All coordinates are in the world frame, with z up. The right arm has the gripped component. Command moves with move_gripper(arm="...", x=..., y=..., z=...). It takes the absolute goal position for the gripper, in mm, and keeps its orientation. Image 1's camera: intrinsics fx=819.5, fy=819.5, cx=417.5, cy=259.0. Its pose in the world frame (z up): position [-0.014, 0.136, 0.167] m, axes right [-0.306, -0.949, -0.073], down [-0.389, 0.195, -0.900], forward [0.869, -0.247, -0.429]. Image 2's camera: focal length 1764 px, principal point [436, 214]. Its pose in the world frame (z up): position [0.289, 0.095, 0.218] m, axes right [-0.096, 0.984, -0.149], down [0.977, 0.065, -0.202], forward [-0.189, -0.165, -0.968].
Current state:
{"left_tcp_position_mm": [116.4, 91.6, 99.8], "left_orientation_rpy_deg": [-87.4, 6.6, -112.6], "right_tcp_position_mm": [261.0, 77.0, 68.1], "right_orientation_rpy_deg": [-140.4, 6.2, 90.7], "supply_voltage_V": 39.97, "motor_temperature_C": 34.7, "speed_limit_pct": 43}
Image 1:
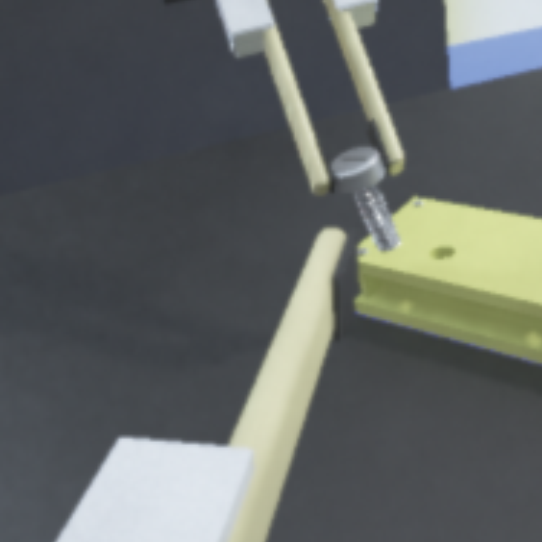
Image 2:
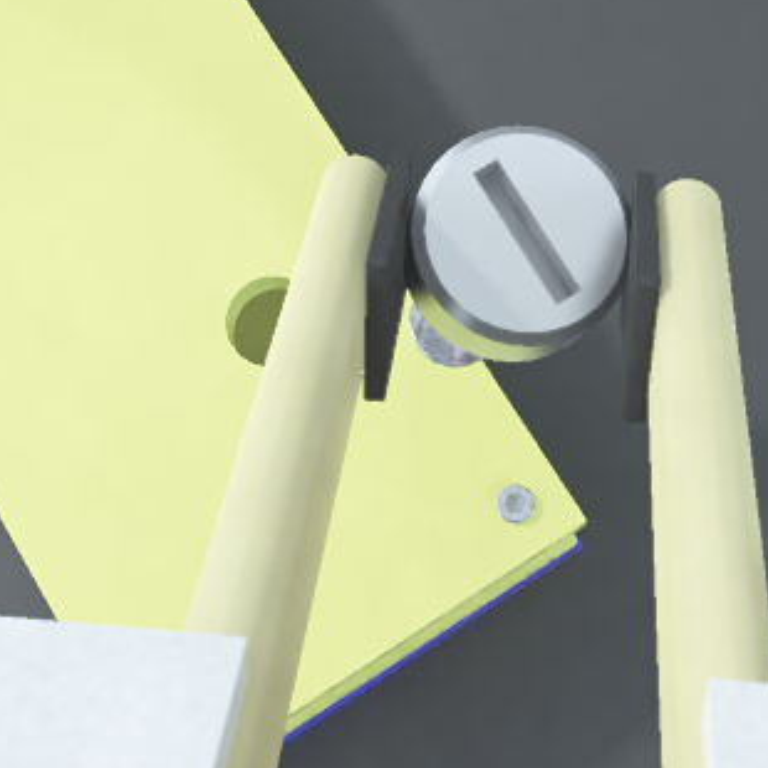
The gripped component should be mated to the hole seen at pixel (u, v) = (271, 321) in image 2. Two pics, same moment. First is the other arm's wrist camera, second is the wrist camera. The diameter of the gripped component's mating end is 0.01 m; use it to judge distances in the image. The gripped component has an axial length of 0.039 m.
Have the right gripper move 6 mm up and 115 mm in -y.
move_gripper(arm="right", x=261.0, y=-38.0, z=74.1)
